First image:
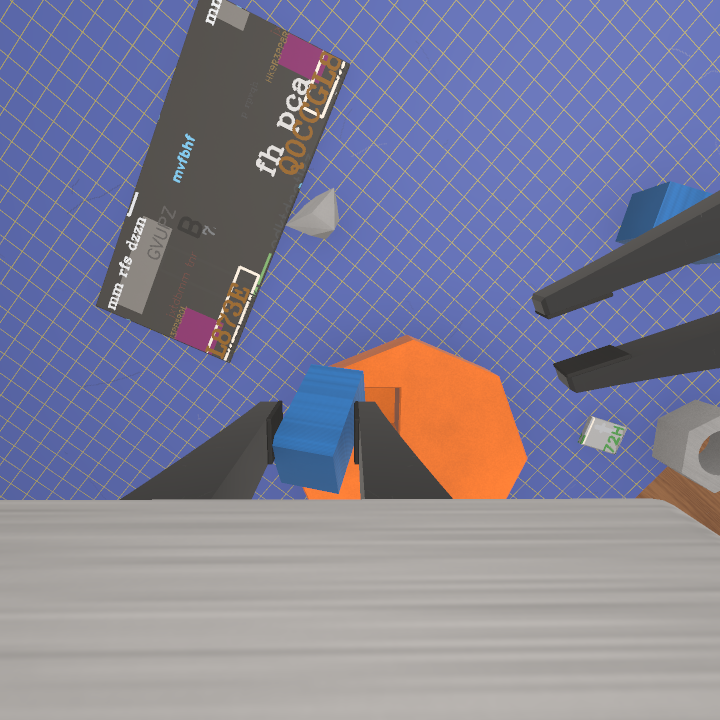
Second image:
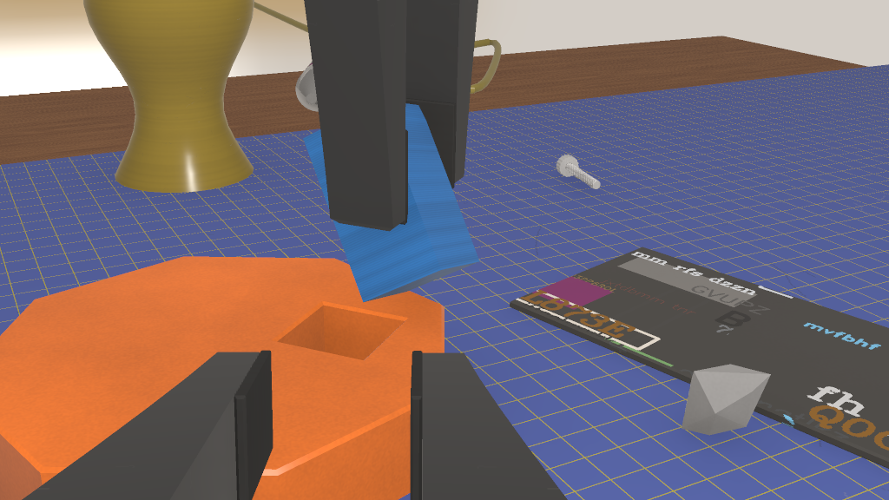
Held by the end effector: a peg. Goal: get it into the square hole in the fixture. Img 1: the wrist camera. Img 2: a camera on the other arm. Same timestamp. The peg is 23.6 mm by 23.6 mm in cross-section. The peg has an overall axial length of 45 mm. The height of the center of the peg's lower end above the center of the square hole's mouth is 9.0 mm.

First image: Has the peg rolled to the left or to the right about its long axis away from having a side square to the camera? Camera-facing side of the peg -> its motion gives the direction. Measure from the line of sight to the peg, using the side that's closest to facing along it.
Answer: left
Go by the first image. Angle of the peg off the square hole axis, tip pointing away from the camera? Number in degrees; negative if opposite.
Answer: -30
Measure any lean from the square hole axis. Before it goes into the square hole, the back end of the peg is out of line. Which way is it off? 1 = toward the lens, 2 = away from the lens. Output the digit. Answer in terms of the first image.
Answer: 2
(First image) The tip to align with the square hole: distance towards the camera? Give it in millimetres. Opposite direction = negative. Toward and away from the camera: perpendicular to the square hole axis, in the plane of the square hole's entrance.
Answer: -15.9
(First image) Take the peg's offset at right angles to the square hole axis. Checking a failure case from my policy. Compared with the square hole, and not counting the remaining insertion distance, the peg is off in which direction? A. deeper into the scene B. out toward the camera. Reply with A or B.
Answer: B
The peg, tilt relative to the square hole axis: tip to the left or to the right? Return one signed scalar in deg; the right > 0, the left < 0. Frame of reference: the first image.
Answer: 17
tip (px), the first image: (339, 386)
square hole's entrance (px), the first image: (374, 412)
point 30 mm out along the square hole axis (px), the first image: (378, 435)
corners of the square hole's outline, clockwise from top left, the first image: (349, 388), (399, 388), (398, 436), (349, 436)
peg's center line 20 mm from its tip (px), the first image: (325, 420)
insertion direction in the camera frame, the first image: [-0.02, -0.18, 0.98]
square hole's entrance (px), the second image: (341, 328)
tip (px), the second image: (422, 281)
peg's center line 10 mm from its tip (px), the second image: (409, 245)
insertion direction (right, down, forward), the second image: [-0.01, 0.93, 0.37]
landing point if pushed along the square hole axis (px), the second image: (422, 313)
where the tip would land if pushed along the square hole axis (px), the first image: (339, 382)
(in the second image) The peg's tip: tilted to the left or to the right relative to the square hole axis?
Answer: right
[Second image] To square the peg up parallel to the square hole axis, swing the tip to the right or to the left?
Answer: left
